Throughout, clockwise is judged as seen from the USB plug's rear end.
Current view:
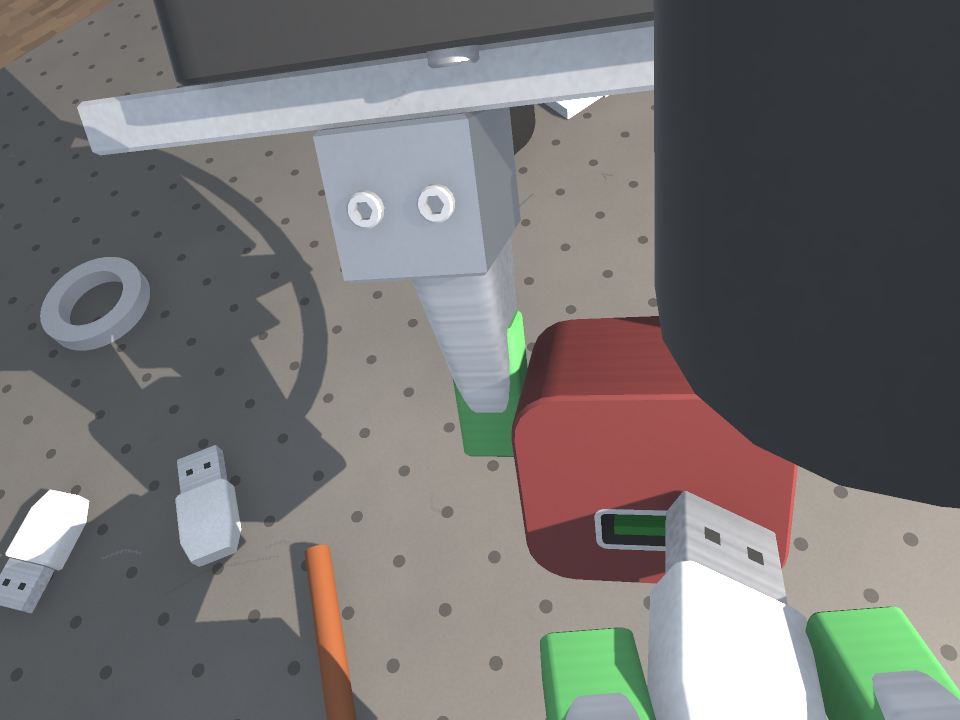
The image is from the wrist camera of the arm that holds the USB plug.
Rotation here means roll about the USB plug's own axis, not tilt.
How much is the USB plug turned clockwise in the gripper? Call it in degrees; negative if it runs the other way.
26

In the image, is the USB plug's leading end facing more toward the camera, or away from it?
Away
